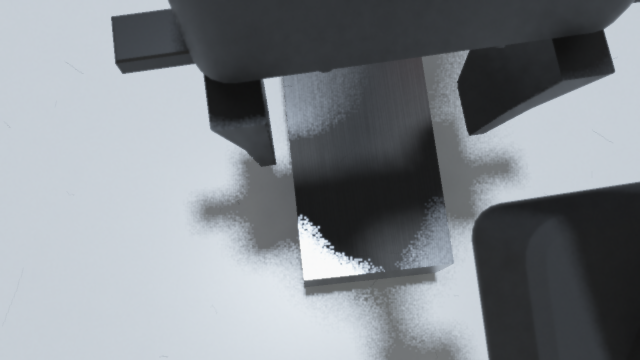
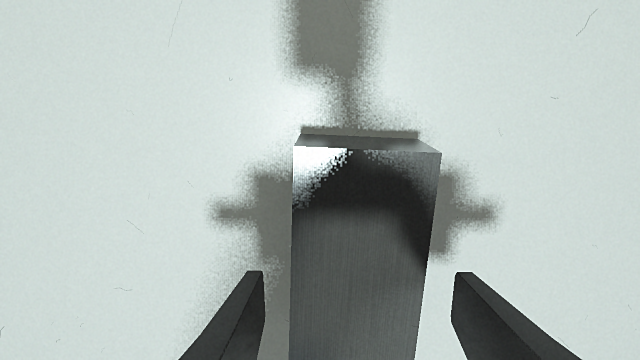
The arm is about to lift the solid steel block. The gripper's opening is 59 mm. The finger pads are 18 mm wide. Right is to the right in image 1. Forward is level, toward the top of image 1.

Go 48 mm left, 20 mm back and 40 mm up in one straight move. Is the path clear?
Yes.
